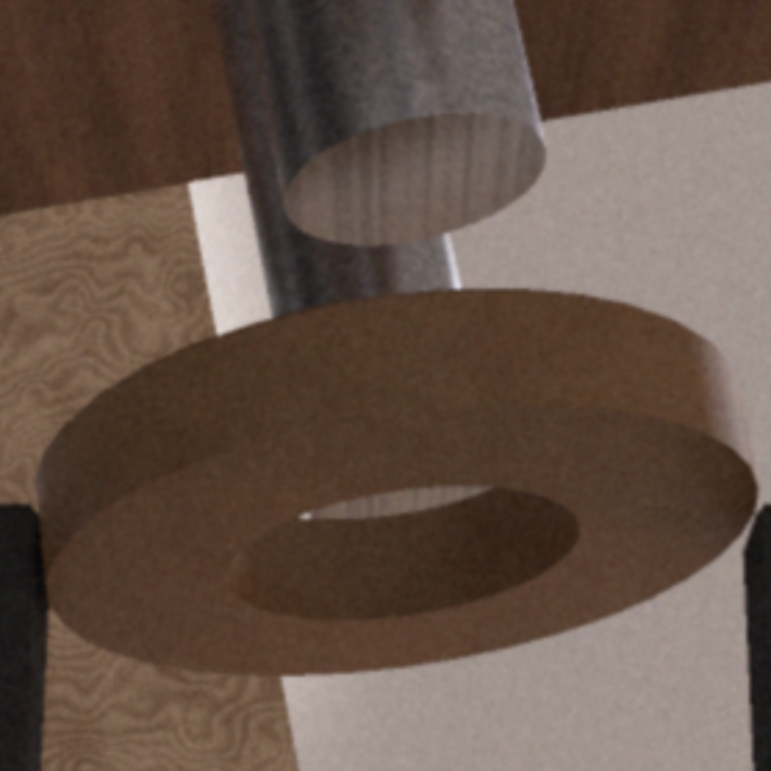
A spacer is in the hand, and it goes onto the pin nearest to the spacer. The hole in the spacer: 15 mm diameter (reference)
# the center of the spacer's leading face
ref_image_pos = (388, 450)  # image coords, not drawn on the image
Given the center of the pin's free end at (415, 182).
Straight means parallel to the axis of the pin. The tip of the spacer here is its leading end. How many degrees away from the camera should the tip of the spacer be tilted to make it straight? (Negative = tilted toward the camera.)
-2°
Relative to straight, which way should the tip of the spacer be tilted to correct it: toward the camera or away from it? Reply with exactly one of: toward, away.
toward
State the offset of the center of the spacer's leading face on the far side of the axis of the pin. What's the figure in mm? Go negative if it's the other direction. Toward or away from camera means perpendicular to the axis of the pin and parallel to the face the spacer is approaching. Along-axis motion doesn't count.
+3.7
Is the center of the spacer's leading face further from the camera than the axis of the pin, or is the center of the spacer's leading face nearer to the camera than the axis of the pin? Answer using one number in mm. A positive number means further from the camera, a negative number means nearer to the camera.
+3.7
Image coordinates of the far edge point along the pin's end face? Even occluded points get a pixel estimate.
(425, 238)
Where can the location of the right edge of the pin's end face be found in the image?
(546, 154)
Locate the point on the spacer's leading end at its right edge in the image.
(737, 392)
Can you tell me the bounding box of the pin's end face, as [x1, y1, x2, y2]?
[284, 113, 546, 245]
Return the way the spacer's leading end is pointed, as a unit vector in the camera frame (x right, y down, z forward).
[-0.13, -0.95, 0.30]
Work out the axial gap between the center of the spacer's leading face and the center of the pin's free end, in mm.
10.2 mm
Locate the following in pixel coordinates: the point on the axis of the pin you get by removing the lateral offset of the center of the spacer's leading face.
(462, 402)
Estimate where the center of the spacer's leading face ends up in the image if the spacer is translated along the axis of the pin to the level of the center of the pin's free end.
(344, 237)
